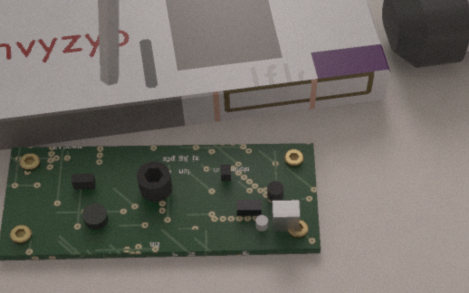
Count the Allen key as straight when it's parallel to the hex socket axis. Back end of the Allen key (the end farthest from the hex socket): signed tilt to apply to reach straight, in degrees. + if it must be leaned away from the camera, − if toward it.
6°
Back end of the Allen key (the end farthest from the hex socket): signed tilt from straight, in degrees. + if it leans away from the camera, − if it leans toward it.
-6°
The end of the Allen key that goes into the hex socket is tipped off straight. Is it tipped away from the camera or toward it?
away
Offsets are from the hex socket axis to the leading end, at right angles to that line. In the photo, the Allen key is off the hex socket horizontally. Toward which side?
The left side
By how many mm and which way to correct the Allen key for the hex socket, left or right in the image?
5 mm right
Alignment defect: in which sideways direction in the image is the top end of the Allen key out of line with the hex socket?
Right
